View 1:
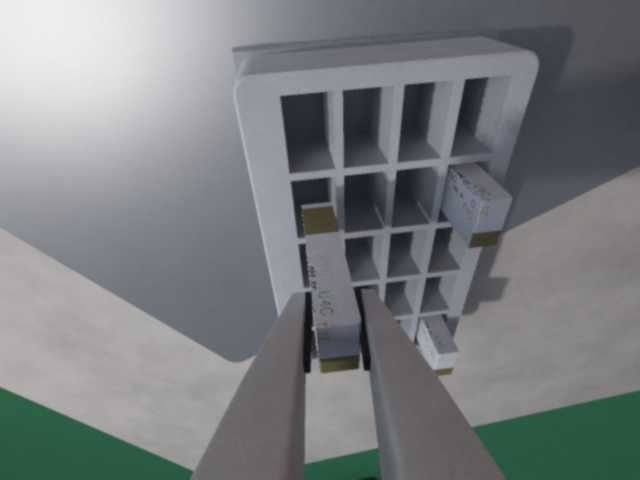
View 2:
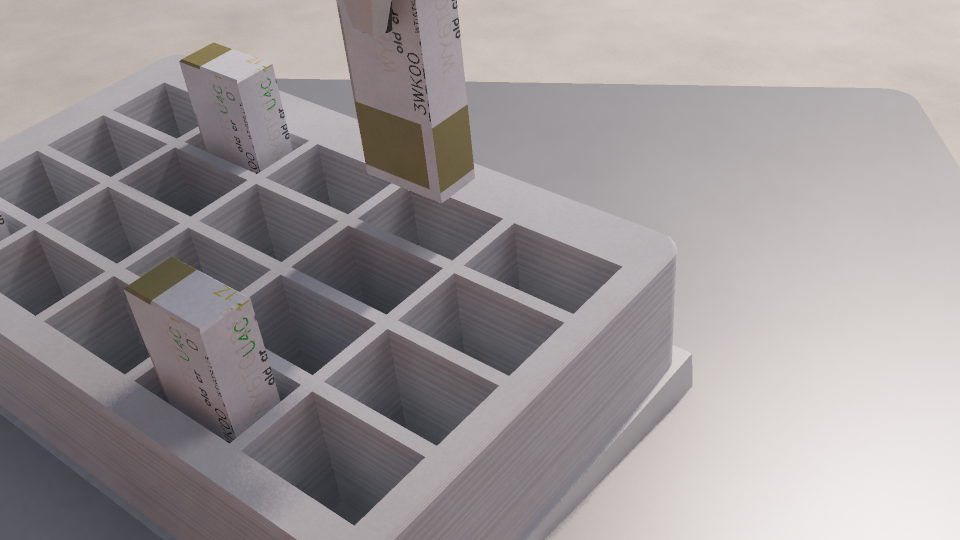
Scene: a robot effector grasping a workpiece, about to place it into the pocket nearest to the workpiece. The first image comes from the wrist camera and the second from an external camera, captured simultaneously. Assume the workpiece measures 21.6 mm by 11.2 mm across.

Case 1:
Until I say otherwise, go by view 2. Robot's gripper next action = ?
It's lined up and straight, so guide it straight in.

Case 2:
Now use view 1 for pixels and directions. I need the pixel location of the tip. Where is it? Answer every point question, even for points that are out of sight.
(318, 226)

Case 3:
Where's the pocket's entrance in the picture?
(315, 209)

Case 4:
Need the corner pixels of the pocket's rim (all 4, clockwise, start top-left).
(290, 181), (336, 176), (337, 234), (297, 238)

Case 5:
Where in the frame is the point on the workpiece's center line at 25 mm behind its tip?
(326, 271)

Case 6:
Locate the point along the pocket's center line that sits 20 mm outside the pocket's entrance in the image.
(321, 239)

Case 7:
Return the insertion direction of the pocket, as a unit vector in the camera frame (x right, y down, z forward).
[-0.11, -0.62, 0.78]

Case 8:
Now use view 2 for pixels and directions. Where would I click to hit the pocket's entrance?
(429, 218)

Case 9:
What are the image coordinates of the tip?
(420, 177)

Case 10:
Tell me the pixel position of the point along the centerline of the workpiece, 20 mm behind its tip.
(409, 96)

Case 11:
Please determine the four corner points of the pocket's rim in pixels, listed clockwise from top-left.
(357, 218), (409, 180), (503, 218), (452, 260)

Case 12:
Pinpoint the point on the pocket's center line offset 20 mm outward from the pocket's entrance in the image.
(418, 142)

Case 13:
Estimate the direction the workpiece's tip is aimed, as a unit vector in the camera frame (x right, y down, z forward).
[0.08, 0.77, 0.63]

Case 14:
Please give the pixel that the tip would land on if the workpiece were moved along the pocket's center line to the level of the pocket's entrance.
(426, 217)

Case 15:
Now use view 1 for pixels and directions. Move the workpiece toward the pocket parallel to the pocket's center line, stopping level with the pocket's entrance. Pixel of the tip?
(315, 211)

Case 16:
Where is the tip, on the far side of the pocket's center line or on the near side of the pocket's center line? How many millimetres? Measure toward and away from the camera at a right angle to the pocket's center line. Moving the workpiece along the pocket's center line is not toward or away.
far side, 1.0 mm

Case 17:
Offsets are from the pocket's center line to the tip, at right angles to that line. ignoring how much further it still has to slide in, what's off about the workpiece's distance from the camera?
it's too far

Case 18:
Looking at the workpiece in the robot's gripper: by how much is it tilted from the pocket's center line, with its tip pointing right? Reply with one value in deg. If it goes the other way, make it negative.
0
